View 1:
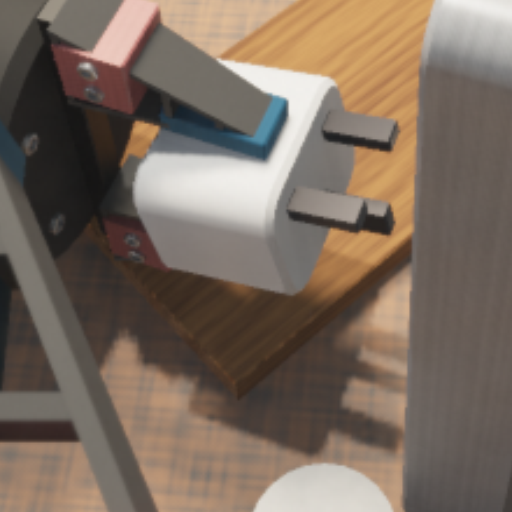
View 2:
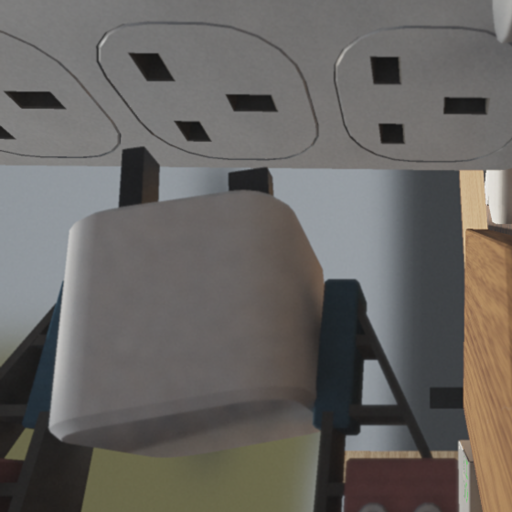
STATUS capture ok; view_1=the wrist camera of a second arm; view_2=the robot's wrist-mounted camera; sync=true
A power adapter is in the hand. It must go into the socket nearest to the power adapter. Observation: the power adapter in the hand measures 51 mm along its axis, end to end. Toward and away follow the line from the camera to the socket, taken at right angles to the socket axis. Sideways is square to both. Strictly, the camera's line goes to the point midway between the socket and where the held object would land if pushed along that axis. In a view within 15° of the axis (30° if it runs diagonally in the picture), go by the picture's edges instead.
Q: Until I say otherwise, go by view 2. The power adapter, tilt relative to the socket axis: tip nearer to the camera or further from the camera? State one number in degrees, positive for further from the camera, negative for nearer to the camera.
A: 5
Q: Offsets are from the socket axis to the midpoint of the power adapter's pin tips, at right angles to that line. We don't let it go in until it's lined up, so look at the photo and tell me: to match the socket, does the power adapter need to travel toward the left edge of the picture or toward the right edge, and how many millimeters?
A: Toward the left edge, 1.9 mm
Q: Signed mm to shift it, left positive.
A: 1.9 mm
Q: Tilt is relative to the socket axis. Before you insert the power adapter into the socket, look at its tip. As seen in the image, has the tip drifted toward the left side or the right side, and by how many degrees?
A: The left side, 9 degrees
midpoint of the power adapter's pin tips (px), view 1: (386, 200)
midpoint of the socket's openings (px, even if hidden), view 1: (468, 221)
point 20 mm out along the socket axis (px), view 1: (382, 194)
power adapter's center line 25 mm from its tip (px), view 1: (284, 180)
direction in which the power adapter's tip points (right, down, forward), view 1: [0.93, 0.14, -0.35]
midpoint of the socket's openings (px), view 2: (218, 102)
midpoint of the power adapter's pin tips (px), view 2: (214, 178)
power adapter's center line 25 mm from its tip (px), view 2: (215, 290)
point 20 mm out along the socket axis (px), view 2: (203, 181)
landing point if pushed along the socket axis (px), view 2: (227, 102)
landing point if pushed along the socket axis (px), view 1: (468, 226)
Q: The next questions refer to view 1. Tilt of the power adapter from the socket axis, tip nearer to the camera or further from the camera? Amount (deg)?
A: nearer, 8°
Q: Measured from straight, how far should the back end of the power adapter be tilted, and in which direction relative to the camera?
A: 8°, toward the camera
